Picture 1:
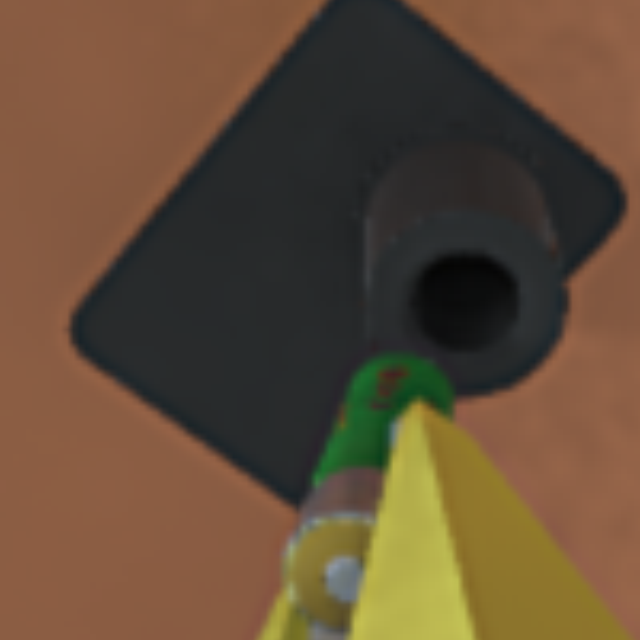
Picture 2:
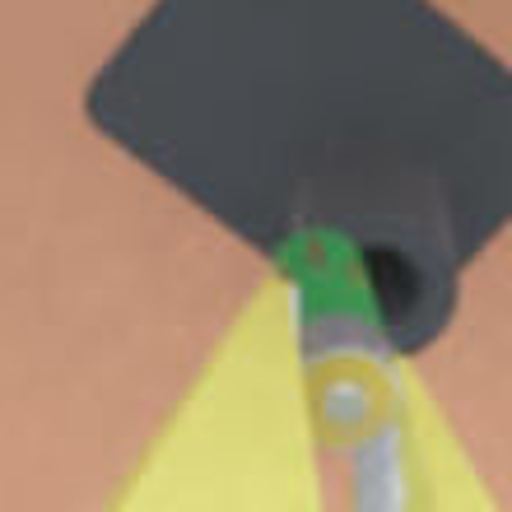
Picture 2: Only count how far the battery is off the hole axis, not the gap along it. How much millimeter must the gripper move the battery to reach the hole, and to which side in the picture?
9.3 mm to the right
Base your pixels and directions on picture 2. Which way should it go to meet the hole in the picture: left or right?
Right
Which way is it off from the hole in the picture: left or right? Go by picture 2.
Left
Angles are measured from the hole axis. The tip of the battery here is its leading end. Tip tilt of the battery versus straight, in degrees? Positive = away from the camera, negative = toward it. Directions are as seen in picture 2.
+6.7°
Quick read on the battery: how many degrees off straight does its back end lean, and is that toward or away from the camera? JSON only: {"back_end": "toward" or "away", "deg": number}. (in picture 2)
{"back_end": "toward", "deg": 6.7}
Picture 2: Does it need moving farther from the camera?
Yes.
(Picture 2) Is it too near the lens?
Yes
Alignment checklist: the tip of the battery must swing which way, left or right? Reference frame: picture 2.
right
